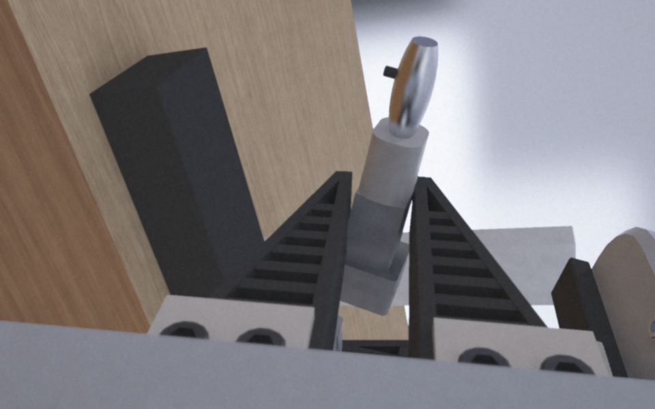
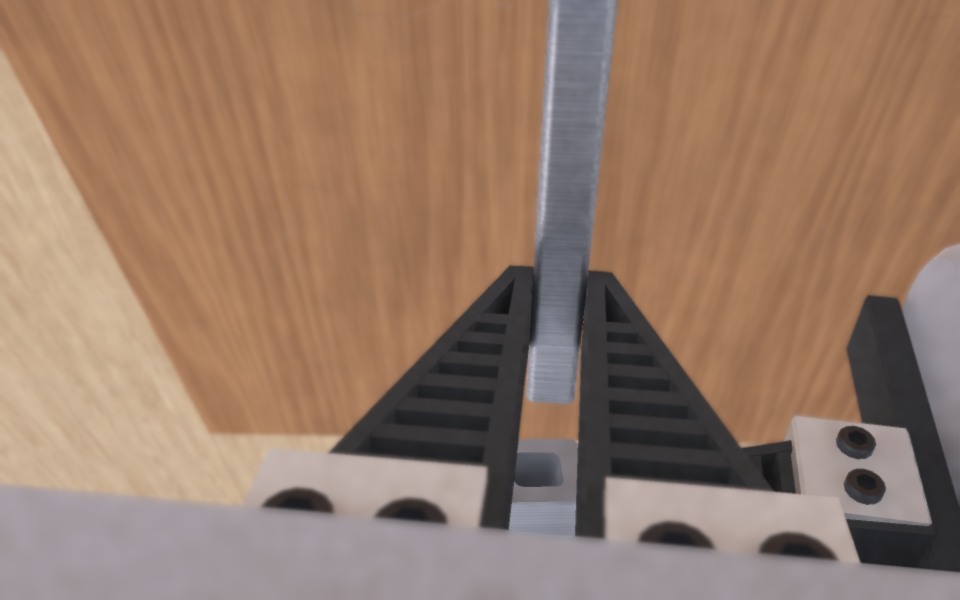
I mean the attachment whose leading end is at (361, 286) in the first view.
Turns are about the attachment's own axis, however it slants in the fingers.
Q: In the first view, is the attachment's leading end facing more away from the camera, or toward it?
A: away

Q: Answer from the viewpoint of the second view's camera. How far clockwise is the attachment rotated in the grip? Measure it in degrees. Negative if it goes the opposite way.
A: -12.4

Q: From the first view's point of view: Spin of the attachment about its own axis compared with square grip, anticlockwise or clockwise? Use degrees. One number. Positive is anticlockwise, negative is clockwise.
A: -12.4
